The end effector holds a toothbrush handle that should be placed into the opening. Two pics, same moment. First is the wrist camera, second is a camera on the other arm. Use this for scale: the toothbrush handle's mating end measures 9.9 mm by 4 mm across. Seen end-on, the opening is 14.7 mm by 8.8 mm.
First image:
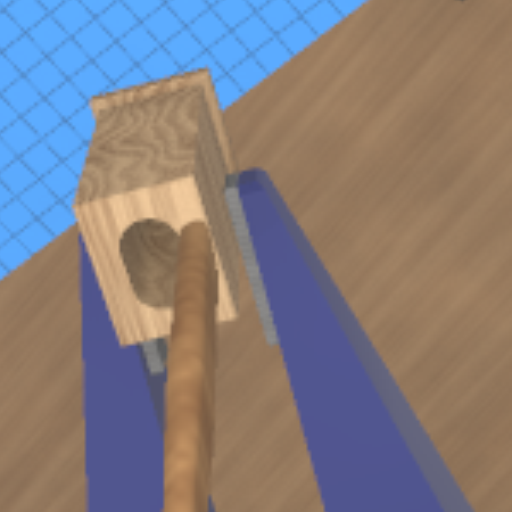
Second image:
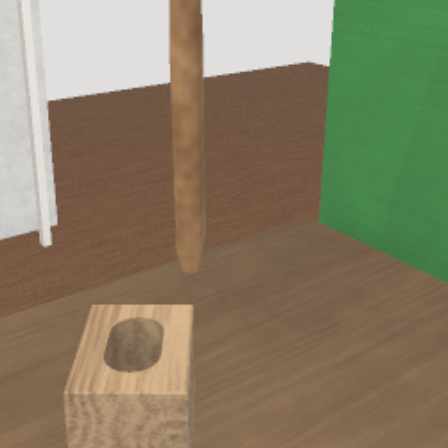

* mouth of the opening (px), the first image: (156, 264)
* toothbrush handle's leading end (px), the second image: (191, 263)
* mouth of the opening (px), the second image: (134, 343)
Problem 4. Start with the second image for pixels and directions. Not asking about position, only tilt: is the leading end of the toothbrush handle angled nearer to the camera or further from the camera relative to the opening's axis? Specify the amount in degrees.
2° further
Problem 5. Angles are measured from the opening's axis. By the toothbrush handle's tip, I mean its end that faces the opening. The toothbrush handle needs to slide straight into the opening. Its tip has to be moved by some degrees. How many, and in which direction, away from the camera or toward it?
2 degrees, toward the camera.
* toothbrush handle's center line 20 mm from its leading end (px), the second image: (189, 148)
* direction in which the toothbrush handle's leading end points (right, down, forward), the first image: [-0.03, -0.34, 0.94]
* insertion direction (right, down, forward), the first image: [-0.02, -0.30, 0.95]
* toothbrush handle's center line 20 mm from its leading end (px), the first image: (194, 327)
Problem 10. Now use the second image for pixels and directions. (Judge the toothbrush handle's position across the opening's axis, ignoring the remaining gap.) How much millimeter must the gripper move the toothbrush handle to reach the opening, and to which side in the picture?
9.5 mm to the left
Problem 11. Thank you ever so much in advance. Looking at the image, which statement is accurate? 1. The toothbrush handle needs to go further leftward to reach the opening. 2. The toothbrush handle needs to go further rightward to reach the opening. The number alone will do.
1
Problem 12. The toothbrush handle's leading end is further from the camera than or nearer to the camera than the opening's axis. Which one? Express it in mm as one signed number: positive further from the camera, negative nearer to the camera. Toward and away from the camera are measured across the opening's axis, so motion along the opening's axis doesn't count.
6.5
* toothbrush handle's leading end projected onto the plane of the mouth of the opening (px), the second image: (192, 317)
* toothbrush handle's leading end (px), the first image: (199, 239)
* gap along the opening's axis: 10.2 mm
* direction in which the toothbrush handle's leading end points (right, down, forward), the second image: [0.01, 0.92, 0.40]
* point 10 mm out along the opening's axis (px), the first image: (151, 301)
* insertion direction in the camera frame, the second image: [0.00, 0.93, 0.36]
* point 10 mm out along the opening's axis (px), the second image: (131, 287)
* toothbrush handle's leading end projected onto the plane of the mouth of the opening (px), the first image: (202, 204)
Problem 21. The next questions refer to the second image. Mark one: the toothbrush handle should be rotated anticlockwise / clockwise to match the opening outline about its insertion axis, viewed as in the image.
anticlockwise
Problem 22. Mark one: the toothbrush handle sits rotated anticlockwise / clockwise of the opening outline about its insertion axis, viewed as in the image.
clockwise
